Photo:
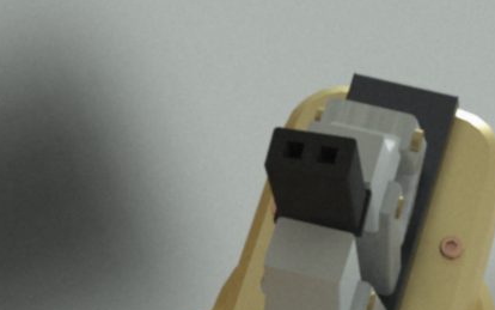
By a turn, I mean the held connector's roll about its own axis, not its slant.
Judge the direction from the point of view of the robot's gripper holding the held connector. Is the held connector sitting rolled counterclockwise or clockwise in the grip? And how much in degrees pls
Clockwise, 4 degrees
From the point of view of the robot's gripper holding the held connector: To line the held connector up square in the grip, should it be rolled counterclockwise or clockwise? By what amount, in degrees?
Counterclockwise, 4 degrees
